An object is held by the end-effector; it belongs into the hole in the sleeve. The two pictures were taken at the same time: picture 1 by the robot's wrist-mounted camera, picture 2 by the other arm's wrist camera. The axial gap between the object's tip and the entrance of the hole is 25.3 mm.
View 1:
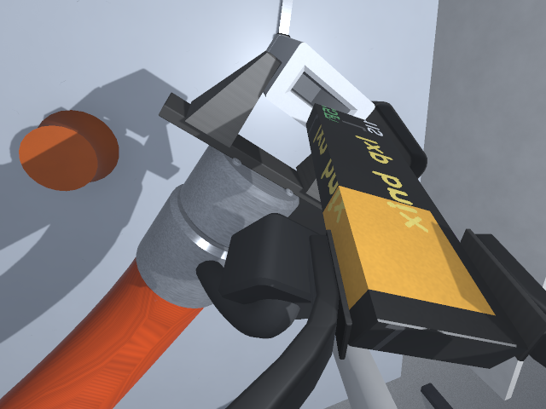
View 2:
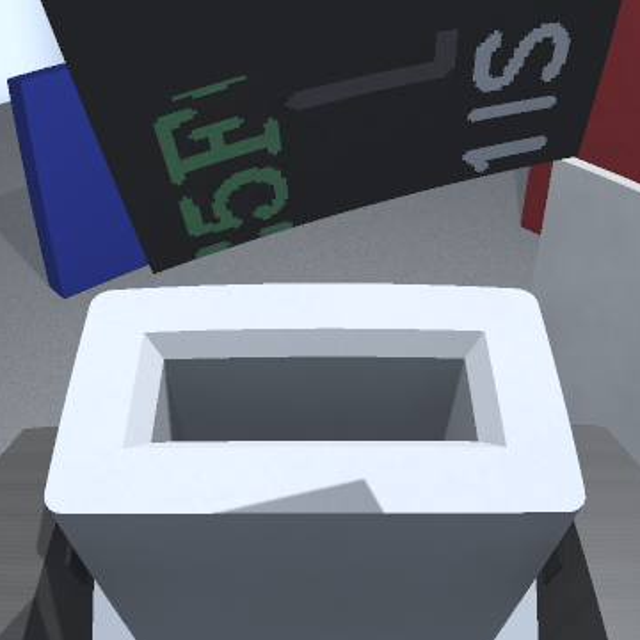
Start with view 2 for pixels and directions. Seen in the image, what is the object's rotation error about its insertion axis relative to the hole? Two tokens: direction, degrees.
anticlockwise 19
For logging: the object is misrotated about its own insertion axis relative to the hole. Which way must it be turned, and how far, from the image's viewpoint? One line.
clockwise 19 degrees
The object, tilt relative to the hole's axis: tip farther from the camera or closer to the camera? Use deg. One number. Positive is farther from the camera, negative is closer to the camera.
11
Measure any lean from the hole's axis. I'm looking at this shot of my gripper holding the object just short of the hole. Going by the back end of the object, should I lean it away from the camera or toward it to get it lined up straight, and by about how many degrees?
Away from the camera, 11°
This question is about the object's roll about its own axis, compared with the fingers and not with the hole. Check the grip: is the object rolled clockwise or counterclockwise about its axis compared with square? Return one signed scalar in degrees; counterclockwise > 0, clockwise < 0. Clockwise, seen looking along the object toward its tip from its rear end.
-20
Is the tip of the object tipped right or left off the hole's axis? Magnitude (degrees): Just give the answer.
Right, 3°
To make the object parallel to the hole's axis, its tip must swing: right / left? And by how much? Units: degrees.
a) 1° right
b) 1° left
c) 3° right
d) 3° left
d
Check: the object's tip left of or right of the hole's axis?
Right
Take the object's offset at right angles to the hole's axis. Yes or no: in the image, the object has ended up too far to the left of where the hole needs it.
No
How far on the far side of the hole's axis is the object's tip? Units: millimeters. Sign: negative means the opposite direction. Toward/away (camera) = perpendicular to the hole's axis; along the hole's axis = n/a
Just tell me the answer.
-1.3
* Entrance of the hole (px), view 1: (322,102)
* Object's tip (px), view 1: (343,124)
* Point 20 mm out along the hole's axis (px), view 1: (337,114)
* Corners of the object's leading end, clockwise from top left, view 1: (314,102), (382,125), (370,144), (305,124)
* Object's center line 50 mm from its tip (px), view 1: (378,204)
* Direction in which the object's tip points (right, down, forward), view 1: [0.00, -0.64, 0.77]
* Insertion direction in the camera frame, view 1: [-0.16, -0.54, 0.82]
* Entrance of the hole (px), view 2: (314,383)
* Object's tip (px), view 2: (353,160)
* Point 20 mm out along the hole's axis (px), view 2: (313,209)
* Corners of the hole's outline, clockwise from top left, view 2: (160,346), (468,345), (482,428), (146,429)
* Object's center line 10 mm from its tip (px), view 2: (348,37)
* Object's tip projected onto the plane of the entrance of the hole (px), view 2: (343,395)
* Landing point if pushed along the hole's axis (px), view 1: (324,107)
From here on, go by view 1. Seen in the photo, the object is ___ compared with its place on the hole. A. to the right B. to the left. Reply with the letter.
A
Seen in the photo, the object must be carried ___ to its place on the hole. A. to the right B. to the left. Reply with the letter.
B
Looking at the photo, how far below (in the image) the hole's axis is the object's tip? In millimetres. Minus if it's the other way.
2.7
